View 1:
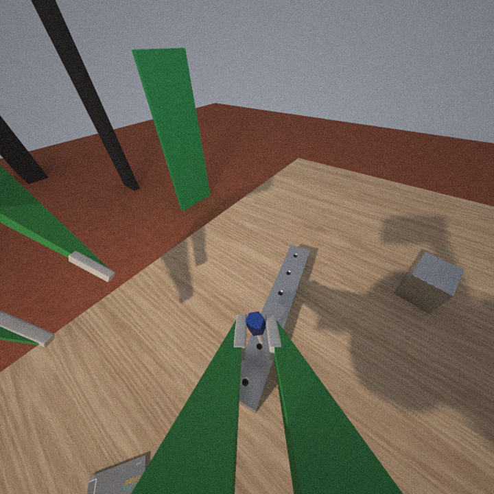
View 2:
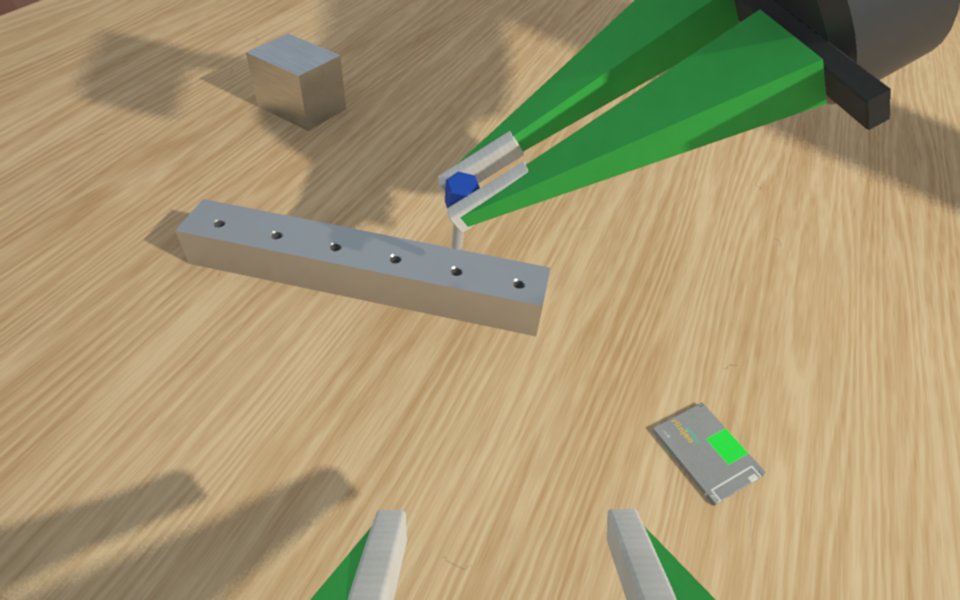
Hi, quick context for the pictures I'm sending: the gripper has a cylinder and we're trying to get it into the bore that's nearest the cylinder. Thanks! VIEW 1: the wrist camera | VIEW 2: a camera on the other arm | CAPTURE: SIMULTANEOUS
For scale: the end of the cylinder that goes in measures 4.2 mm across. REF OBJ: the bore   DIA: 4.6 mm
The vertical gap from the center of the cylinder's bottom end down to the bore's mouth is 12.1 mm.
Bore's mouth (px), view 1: [259, 346]
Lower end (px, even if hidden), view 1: [261, 340]
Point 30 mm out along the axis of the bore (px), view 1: [260, 330]
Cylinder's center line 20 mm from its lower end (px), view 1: [257, 329]
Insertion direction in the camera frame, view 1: [0.02, 0.70, 0.72]
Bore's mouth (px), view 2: [456, 271]
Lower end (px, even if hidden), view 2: [456, 246]
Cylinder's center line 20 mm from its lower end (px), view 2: [460, 211]
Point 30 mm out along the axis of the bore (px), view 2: [459, 211]
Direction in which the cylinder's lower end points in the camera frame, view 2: [-0.09, 0.54, 0.83]
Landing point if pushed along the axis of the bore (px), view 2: [455, 268]
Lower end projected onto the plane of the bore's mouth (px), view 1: [261, 345]
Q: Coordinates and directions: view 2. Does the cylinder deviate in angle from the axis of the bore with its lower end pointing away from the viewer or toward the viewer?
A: Away
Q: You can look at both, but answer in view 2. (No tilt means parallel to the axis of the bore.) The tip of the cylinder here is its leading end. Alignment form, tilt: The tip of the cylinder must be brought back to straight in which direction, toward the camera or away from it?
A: The tip must be brought back 9° toward the camera.
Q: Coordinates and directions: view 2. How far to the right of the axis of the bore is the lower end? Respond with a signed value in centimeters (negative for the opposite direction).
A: -0.04
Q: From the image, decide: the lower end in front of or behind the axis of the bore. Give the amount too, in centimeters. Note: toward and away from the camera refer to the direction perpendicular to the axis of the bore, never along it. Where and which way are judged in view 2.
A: Behind, 0.13 cm
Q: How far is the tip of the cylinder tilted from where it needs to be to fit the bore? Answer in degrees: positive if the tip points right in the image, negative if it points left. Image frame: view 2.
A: -2°
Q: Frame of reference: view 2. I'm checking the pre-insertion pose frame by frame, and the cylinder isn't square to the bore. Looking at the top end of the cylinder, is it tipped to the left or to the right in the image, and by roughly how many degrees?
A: To the right, about 2°
